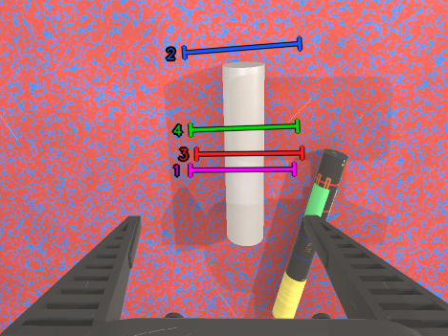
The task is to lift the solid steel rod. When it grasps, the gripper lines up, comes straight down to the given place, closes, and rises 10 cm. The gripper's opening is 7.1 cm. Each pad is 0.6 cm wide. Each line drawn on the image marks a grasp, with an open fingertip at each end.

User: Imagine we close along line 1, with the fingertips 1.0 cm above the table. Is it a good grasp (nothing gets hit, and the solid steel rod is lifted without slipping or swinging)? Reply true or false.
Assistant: true
